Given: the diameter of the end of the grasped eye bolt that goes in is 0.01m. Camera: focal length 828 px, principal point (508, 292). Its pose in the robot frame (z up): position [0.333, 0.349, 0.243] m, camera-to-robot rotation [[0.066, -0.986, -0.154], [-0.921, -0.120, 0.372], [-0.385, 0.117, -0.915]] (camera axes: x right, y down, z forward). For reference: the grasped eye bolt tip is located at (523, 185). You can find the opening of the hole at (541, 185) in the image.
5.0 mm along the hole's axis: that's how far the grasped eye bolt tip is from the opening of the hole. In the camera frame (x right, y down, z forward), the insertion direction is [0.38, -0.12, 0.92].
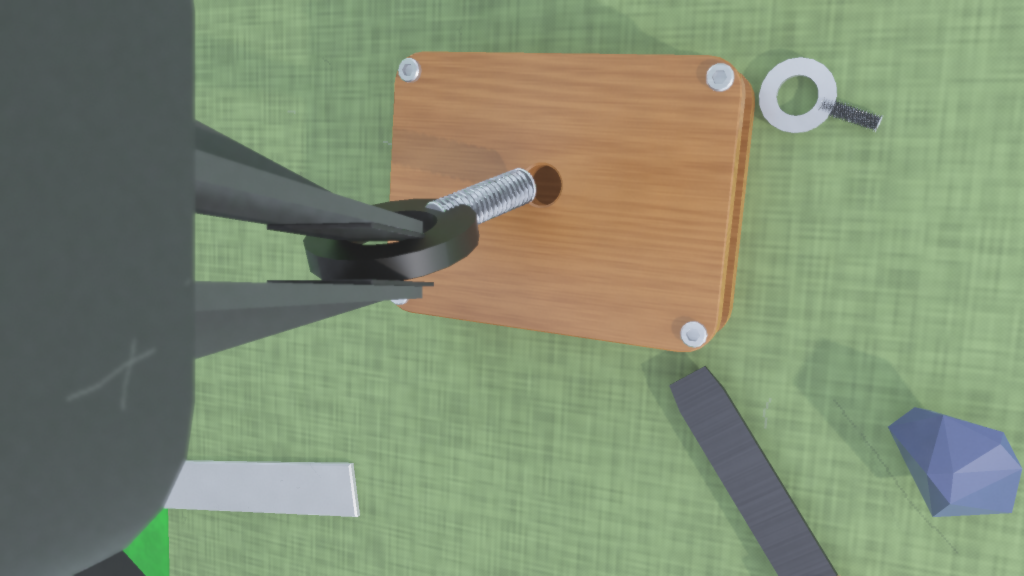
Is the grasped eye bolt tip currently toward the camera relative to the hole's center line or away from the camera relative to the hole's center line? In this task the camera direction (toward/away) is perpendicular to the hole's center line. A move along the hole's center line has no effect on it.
Away
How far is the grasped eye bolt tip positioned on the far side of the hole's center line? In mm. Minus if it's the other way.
3.1
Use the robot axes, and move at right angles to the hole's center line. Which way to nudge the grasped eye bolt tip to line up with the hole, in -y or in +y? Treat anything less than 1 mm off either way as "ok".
-y
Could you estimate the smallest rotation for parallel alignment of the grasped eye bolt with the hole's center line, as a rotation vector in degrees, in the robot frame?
[23, 19, 0]
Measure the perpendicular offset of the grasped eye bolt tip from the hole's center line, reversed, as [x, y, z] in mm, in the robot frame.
[0.2, -3.1, 0.0]
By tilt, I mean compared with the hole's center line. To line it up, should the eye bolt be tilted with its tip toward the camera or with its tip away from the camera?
Tilt it 25° with its tip away from the camera.
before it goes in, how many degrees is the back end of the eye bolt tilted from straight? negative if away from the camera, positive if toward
-25°
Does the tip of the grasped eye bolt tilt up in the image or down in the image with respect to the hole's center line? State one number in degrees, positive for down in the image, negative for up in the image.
-17
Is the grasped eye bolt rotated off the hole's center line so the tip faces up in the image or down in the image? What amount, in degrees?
Up, 17°
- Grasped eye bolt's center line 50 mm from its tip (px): (372, 246)
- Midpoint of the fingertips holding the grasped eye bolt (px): (390, 261)
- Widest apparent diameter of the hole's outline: 41 px
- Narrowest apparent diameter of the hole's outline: 38 px
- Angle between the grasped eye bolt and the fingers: 43°
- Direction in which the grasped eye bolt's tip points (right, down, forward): [0.71, -0.36, 0.60]
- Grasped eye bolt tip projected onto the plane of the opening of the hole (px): (530, 185)
